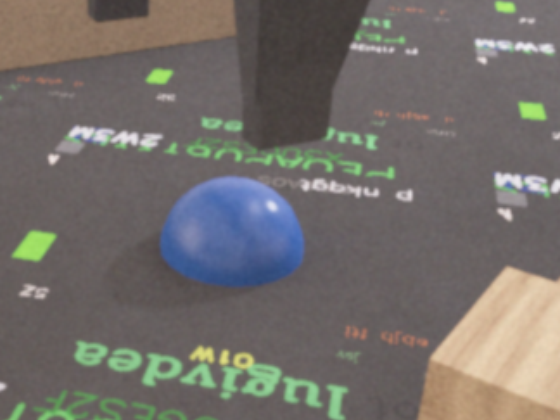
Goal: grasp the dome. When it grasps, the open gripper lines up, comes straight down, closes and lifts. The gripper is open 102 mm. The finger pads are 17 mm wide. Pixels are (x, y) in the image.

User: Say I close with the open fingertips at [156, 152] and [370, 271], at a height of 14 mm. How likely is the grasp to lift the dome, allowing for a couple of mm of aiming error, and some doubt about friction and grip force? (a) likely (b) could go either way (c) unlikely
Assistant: b
